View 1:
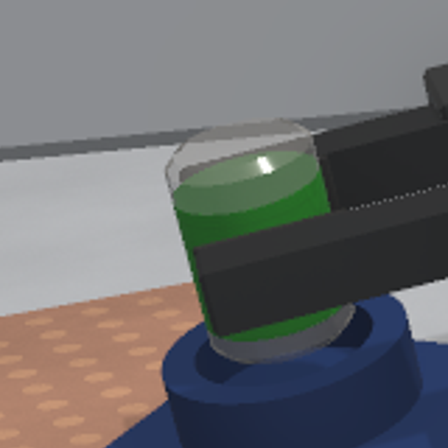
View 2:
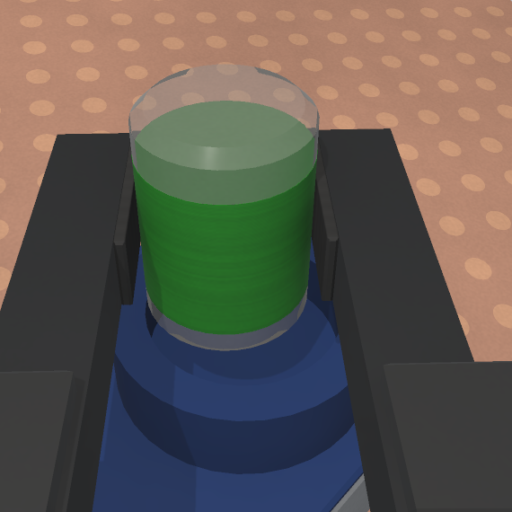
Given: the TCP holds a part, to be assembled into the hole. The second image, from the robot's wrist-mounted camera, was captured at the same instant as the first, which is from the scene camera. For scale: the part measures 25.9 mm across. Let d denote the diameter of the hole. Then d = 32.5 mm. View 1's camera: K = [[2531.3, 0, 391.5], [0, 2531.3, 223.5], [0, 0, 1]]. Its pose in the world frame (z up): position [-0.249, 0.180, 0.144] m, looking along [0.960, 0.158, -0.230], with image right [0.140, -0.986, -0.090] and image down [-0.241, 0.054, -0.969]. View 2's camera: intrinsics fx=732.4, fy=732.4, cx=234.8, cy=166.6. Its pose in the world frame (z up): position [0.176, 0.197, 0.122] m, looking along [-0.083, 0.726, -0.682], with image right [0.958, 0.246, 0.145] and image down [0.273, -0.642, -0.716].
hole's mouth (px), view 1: (283, 341)
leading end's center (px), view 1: (284, 334)
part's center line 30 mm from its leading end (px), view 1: (244, 179)
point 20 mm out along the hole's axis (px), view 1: (257, 240)
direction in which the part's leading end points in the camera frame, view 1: [0.21, 0.90, 0.38]
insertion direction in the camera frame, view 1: [0.21, 0.90, 0.38]
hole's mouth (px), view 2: (243, 305)
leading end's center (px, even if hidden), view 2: (227, 296)
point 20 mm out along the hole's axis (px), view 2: (243, 211)
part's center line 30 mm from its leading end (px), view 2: (224, 144)
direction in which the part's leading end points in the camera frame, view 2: [0.01, 0.81, 0.58]
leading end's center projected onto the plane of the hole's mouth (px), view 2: (227, 307)
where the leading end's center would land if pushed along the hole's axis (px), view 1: (288, 347)

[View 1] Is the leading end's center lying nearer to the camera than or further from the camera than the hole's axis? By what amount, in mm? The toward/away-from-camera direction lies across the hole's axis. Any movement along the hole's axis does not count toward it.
nearer, 2.7 mm

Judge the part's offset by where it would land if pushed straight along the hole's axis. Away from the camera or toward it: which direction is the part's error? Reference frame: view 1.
Toward the camera.

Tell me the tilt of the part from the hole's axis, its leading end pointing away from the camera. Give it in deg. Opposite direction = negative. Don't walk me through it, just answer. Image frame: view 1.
0
